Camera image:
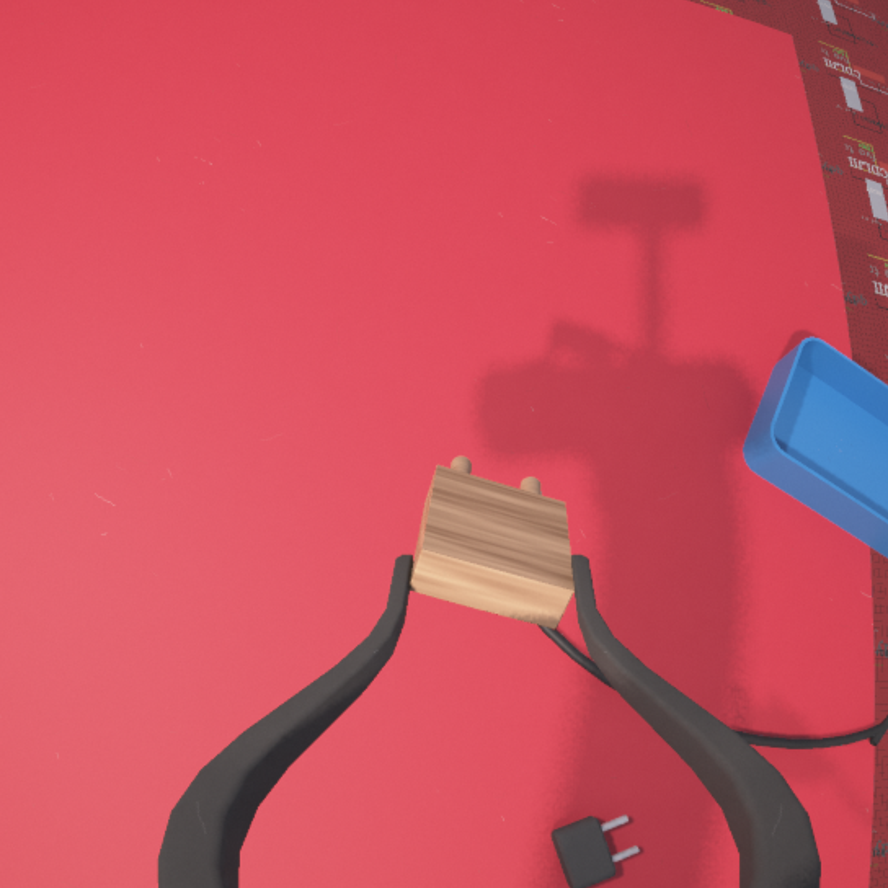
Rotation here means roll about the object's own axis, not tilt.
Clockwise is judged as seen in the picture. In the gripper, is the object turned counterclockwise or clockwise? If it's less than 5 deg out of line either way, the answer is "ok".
clockwise

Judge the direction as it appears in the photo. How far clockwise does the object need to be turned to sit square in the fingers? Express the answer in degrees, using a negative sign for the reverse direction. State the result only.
-18
